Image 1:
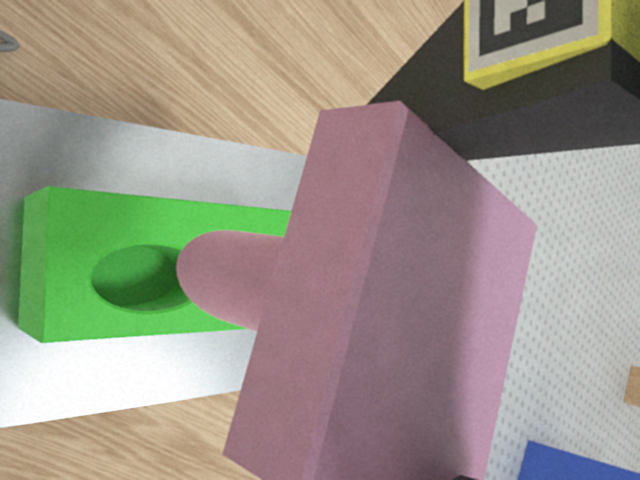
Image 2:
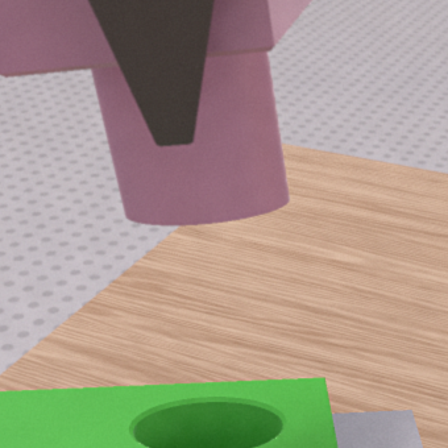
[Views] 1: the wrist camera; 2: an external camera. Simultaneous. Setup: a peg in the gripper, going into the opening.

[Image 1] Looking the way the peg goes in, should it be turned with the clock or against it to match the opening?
Against it

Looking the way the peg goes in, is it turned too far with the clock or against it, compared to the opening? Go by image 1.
With it

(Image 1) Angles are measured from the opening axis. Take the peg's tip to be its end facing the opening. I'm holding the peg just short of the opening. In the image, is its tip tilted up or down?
Up

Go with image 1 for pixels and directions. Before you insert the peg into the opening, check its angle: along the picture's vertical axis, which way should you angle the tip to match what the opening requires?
Down

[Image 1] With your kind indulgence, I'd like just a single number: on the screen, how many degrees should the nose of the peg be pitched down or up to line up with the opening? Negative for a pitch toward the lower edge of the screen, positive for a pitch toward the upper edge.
-5°

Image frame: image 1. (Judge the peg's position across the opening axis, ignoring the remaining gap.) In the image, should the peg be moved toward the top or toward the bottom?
Bottom

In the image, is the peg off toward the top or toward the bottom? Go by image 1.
Top

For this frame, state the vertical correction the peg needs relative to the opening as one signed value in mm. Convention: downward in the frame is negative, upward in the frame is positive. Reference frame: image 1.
-1.8 mm

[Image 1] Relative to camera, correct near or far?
Far

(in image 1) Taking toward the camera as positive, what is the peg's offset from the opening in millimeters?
2.4 mm

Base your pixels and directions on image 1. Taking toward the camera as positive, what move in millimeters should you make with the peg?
-2.4 mm

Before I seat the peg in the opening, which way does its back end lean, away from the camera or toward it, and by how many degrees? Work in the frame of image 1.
Away from the camera, by 8 degrees.

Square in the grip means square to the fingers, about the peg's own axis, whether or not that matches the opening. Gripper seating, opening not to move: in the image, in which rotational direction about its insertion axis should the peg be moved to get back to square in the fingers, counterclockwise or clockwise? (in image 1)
Counterclockwise

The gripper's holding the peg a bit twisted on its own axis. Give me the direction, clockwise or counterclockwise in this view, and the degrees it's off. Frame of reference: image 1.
Clockwise, 14°

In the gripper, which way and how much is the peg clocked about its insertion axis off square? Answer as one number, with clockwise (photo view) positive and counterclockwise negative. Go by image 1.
14°
